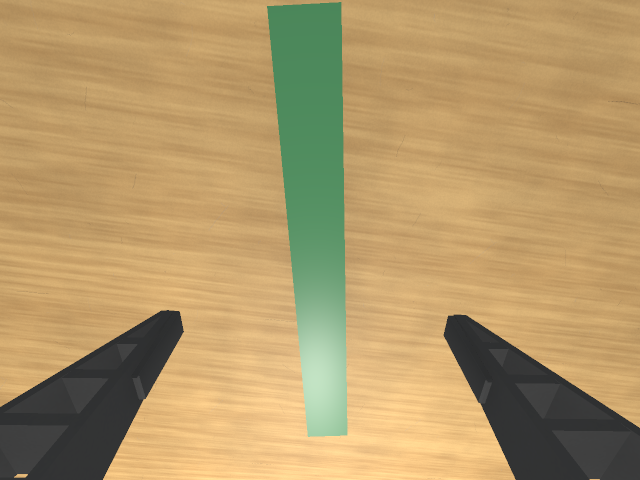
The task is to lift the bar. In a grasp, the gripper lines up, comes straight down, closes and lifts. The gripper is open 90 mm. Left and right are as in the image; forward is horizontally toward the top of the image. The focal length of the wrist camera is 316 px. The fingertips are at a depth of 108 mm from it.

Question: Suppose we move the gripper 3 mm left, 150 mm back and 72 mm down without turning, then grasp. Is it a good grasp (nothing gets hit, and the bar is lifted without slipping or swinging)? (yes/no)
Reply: no

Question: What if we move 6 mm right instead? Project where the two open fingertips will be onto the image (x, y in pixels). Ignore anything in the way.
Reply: (200, 320) and (462, 324)

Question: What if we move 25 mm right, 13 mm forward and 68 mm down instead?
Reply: (276, 214) and (449, 217)

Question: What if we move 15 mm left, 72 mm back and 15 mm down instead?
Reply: (189, 422) and (377, 424)

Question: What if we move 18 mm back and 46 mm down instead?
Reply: (225, 289) and (406, 292)

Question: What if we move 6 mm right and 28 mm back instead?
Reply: (211, 379) and (449, 382)

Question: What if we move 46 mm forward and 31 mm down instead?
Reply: (193, 166) and (434, 171)
